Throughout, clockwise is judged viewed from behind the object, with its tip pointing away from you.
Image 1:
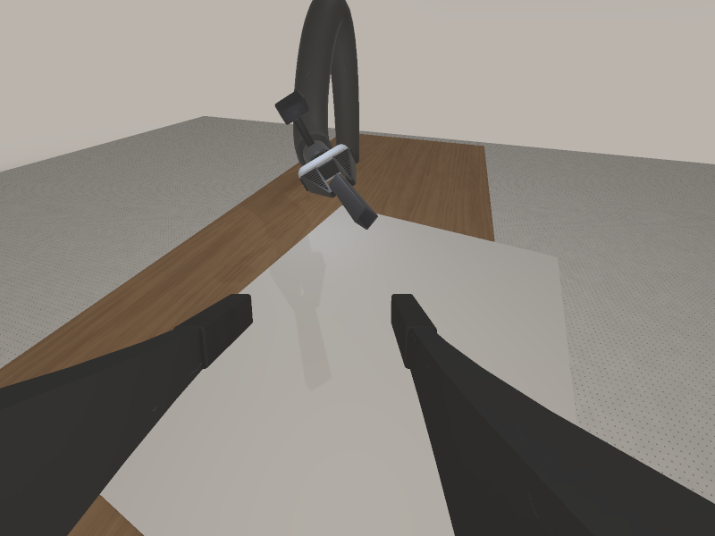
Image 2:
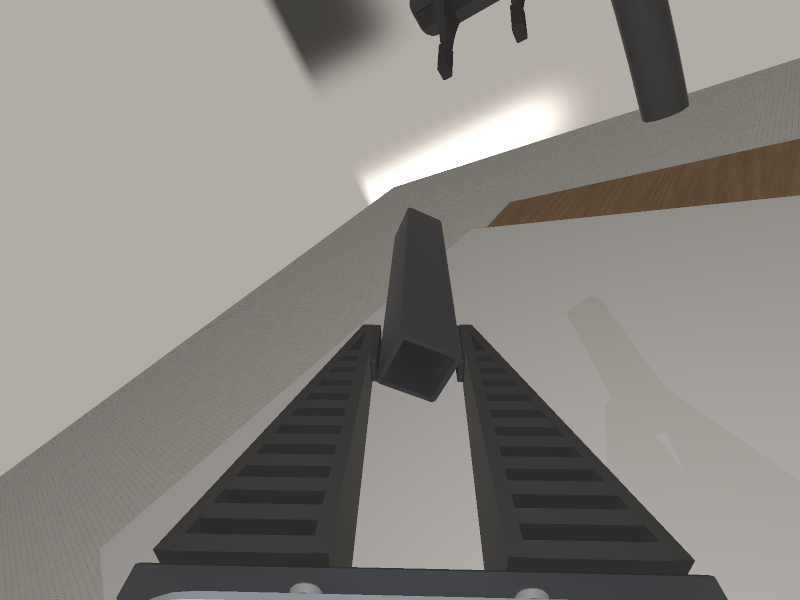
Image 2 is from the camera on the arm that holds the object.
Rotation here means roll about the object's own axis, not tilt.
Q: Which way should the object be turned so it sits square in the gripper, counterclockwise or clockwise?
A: counterclockwise
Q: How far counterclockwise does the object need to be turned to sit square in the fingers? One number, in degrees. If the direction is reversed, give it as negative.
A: +25
